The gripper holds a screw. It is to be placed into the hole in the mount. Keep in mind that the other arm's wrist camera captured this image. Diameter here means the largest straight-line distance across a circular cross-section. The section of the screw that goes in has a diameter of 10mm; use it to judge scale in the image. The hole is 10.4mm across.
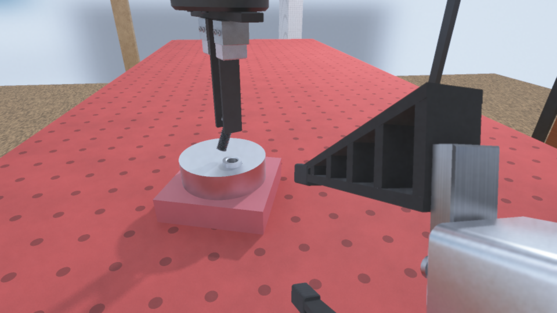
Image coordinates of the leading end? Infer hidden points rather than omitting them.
(221, 149)
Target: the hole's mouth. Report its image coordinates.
(232, 159)
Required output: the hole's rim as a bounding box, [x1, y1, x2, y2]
[226, 157, 237, 162]
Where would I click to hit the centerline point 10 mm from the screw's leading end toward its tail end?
(224, 139)
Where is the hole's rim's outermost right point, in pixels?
(237, 159)
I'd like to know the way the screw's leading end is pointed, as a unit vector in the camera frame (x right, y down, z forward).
[-0.31, 0.93, 0.21]
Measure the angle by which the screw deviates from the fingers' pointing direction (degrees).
22
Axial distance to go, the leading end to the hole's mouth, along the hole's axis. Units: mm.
6 mm
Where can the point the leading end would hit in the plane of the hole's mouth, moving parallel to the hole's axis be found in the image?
(221, 155)
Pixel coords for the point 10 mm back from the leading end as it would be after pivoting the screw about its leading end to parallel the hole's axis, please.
(220, 140)
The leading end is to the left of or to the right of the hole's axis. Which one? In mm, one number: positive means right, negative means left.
-9
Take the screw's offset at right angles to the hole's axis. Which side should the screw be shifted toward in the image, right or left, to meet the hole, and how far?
Right, 9 mm
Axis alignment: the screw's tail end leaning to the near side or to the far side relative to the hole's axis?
far side
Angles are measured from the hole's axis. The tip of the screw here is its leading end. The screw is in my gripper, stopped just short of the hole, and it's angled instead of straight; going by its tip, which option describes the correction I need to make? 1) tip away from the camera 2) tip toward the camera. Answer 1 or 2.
1
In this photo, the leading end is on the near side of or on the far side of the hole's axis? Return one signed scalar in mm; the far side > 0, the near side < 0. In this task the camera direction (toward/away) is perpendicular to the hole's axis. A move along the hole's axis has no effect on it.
+11
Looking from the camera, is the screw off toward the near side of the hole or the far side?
Far side
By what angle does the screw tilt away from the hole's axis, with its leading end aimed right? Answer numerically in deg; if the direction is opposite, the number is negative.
-20
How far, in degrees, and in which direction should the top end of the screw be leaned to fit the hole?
20° to the left
